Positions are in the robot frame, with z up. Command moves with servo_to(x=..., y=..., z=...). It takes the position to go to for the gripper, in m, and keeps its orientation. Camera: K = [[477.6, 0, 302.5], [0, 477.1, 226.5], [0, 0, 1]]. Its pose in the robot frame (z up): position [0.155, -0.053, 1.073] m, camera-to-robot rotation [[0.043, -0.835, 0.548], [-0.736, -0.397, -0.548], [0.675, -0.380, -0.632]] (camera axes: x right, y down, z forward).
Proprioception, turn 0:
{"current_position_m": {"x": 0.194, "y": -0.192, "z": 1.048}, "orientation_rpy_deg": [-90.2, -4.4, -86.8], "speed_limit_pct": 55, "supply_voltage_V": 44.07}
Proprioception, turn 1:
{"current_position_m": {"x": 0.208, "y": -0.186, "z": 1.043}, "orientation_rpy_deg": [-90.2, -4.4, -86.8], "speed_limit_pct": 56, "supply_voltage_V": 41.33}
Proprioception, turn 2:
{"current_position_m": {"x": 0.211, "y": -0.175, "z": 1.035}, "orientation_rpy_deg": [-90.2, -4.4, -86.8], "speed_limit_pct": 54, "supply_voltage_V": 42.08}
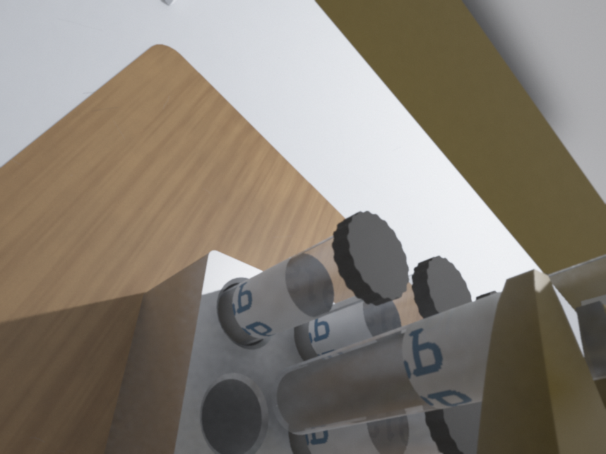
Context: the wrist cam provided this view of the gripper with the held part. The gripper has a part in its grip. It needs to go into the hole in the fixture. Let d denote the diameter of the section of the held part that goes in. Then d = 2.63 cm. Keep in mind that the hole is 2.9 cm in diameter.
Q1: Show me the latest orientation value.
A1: [-90.2, -4.4, -86.8]
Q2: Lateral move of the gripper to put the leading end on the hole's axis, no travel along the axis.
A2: servo_to(x=0.204, y=-0.158, z=1.035)
